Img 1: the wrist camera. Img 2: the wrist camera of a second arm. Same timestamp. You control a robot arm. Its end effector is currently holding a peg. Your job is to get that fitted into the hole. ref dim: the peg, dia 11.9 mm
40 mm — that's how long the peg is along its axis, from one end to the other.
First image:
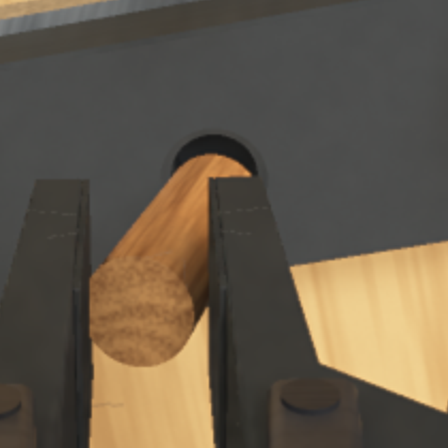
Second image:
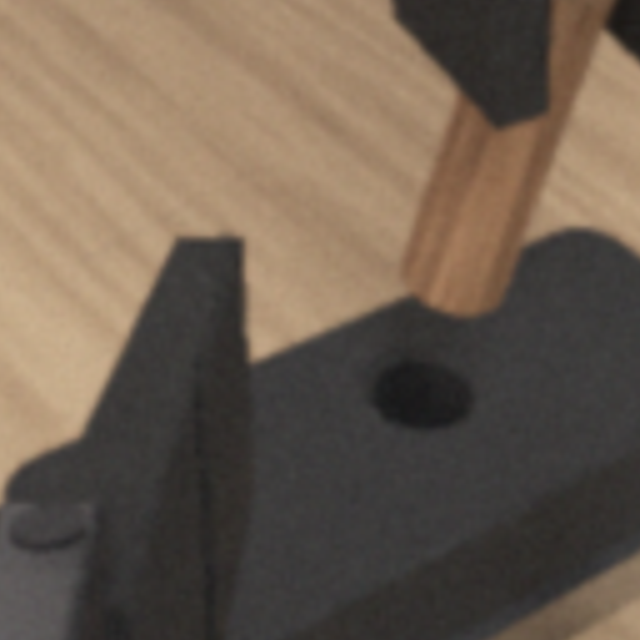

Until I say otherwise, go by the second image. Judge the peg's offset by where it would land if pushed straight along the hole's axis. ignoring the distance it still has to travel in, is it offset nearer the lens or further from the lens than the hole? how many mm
nearer the lens, 5 mm
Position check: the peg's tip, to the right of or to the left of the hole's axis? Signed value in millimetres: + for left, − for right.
-2
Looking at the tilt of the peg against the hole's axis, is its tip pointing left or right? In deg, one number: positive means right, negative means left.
-12
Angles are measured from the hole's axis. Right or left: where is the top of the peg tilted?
right
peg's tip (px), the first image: (213, 200)
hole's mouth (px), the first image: (214, 178)
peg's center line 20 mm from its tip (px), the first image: (179, 250)
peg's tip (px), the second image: (451, 277)
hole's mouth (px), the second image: (422, 386)
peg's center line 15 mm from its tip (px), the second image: (490, 169)
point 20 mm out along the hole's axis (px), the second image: (434, 243)
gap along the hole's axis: 19 mm
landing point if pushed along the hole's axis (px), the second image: (439, 415)
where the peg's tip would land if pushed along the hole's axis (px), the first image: (217, 143)
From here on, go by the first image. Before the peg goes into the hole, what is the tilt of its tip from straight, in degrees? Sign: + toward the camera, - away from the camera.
-7°
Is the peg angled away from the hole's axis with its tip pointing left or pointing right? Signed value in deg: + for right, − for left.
10
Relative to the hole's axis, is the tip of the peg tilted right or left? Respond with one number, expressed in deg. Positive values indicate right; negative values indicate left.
10
